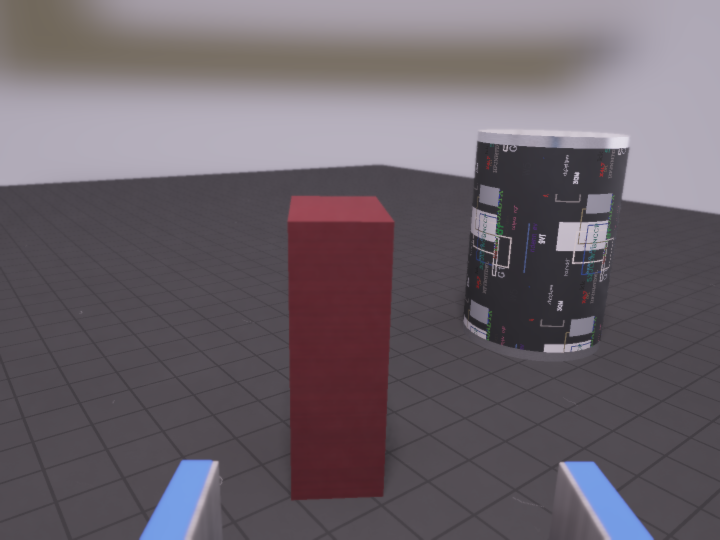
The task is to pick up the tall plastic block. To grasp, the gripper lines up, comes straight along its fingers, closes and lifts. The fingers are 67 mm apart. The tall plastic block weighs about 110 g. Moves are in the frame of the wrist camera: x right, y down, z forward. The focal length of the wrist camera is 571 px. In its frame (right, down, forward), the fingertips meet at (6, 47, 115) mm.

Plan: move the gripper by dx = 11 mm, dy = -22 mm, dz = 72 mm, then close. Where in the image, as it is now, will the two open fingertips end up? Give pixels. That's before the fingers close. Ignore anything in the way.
(308, 345) and (512, 347)

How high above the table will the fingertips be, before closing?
46 mm

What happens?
A finger hits the tall plastic block on the way in.

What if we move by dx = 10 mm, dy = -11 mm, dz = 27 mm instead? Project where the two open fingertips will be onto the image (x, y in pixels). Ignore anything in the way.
(287, 411) and (555, 413)

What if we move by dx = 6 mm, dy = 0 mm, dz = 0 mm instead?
(249, 501) and (581, 502)

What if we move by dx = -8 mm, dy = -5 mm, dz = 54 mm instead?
(239, 409) and (465, 411)

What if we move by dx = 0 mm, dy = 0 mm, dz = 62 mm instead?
(269, 419) and (485, 421)
